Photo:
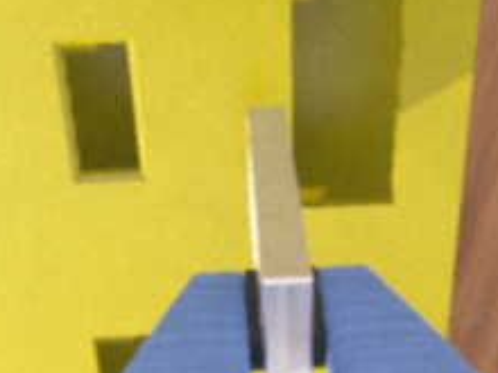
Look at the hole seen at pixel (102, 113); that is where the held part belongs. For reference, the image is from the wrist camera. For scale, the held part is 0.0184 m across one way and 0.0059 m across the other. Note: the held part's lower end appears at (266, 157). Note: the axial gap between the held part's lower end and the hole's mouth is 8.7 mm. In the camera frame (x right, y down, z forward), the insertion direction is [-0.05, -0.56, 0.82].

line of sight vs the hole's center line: 23.4°
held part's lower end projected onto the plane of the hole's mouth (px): (263, 136)

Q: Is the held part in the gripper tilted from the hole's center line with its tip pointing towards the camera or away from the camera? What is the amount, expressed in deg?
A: 0.0°
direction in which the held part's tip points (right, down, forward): [-0.04, -0.56, 0.82]
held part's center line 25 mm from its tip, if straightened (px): (275, 233)

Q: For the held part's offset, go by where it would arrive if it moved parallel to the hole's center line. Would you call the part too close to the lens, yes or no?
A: No

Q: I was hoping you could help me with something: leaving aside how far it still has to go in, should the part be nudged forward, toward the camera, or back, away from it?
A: forward
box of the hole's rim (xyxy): [59, 44, 141, 178]

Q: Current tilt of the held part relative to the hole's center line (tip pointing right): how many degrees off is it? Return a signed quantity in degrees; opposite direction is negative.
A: 0.1
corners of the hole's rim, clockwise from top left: (59, 47), (126, 44), (141, 175), (79, 178)
